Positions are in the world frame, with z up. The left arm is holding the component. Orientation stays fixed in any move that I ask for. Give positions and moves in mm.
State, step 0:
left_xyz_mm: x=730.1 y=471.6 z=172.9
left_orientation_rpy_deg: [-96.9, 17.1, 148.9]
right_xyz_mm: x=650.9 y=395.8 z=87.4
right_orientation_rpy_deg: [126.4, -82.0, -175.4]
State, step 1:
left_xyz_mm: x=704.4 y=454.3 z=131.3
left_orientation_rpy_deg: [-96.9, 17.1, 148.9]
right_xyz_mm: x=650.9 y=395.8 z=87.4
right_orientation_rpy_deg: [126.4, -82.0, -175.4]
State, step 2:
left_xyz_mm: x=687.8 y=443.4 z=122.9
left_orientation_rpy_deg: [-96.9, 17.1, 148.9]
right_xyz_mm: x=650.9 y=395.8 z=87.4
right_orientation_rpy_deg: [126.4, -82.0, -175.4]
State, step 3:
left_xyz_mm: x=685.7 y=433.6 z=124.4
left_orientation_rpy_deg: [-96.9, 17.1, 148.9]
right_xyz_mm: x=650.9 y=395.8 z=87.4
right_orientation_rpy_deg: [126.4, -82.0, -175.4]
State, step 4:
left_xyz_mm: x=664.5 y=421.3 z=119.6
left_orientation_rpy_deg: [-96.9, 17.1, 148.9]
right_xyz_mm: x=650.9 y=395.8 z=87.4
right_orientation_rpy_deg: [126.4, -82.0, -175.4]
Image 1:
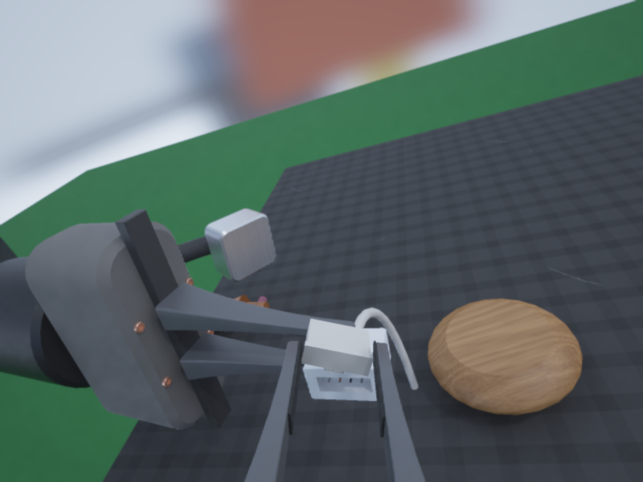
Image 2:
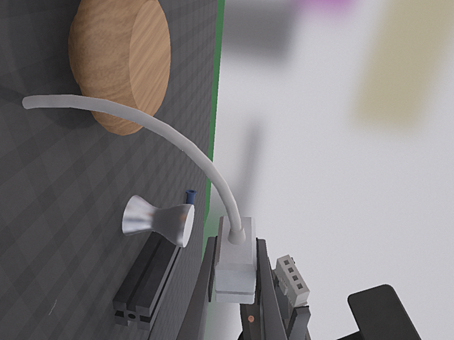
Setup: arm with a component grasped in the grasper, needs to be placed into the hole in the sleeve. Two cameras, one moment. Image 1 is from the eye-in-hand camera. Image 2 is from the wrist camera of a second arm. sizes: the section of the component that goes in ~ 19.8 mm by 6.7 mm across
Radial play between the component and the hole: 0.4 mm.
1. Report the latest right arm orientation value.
[126.4, -82.0, -175.4]
